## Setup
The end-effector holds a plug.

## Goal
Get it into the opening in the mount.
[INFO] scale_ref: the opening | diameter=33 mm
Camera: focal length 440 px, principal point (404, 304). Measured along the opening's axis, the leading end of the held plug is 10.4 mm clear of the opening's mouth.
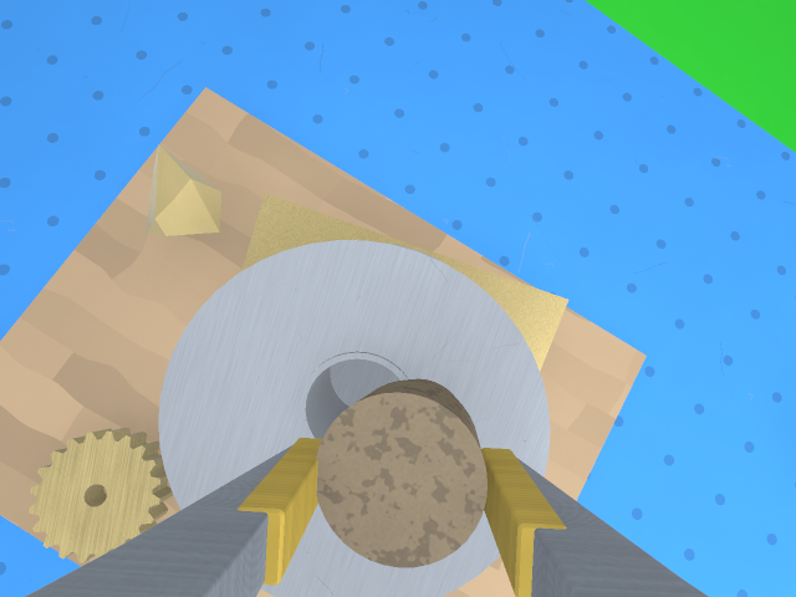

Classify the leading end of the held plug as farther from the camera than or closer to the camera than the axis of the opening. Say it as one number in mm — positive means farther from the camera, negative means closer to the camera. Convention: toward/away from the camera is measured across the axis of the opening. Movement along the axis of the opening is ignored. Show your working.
Leading end at (419, 424), opening at (358, 410)
Gap along the axis ≈ 10.4 mm
Pushed straight in, it lands at (418, 411)
Its miss has a component of 9.1 px closer to the camera
Scale that way ≈ 3.09 px/mm
Offset = 9.1 / 3.09 = 2.9 mm
Final answer: -2.9
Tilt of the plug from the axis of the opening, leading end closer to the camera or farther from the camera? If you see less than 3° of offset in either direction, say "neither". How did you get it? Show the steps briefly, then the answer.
Leading end at (419, 424)
30 mm back along its center line: (405, 461)
If it were straight, that would be at (420, 479)
The difference has a component of 14.2 px closer to the camera
At about 4.3 px/mm, that's 14.2 / 4.3 = 3.3 mm
Its rear end leans asin(3.3 / 30) = 6° that way, so its leading end points farther from the camera
Final answer: farther
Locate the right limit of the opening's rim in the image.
(410, 418)
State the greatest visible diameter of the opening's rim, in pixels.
106
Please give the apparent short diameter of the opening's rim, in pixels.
101
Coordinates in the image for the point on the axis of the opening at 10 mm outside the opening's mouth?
(353, 423)
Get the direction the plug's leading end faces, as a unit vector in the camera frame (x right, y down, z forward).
[0.13, 0.00, 0.99]
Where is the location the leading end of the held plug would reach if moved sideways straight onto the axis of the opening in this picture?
(353, 424)
